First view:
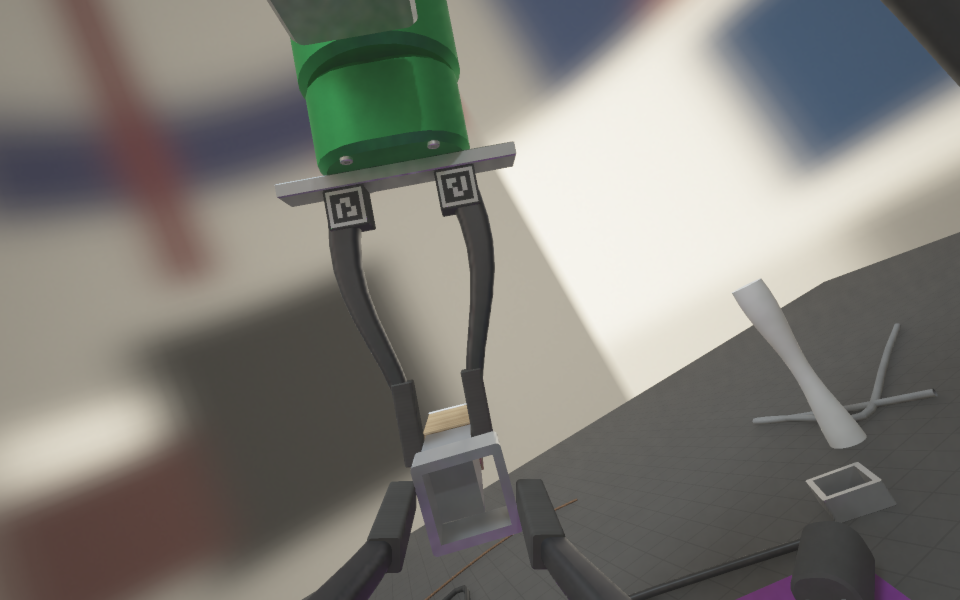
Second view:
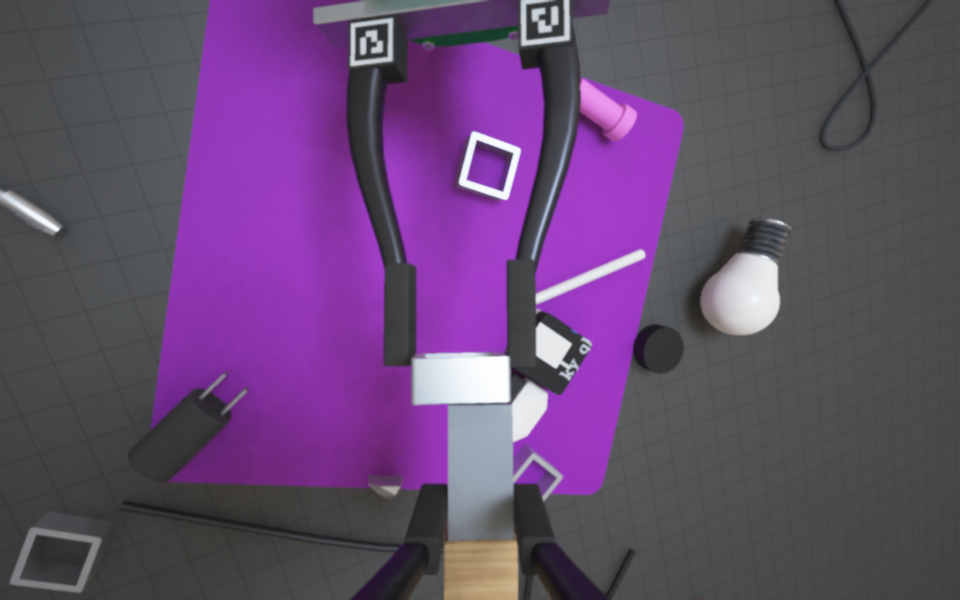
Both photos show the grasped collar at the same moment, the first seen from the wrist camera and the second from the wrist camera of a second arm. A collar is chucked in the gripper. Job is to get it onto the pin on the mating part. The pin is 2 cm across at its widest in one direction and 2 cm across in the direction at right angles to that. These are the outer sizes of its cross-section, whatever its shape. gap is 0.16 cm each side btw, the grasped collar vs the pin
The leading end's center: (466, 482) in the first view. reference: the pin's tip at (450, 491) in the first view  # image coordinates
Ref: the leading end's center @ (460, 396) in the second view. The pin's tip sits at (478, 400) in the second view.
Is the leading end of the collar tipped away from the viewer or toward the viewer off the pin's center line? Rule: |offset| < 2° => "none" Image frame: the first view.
none
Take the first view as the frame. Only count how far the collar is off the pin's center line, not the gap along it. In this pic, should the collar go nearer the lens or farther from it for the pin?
Farther
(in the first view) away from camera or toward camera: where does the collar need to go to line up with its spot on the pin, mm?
away from camera, 4.0 mm
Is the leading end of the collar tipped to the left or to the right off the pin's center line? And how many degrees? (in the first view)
Left, 1°
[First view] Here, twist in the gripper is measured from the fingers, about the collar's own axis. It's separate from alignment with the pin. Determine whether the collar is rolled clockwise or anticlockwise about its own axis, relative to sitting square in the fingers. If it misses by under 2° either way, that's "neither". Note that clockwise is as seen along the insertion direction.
Anticlockwise
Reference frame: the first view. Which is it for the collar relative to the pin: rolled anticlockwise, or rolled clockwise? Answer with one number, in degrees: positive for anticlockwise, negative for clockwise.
1
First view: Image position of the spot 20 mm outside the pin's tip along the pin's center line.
(448, 520)
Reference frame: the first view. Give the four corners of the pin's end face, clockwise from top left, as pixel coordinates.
(415, 471), (471, 456), (485, 512), (429, 526)
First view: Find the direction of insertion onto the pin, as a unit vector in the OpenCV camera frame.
[-0.03, -0.01, 1.00]
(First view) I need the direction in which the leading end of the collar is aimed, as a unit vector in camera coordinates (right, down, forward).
[-0.04, 0.00, 1.00]
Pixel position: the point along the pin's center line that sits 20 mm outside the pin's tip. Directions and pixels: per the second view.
(478, 339)
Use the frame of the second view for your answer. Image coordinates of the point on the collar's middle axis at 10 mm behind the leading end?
(459, 365)
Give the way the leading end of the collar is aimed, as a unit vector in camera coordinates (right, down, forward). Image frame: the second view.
[0.02, 1.00, -0.06]
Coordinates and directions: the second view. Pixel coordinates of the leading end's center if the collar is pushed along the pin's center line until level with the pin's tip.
(460, 401)
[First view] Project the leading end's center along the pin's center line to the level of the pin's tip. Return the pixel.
(466, 480)
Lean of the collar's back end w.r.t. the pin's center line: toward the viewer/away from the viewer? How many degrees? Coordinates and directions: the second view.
0°
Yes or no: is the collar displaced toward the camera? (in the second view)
Yes
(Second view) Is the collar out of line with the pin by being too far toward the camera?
Yes
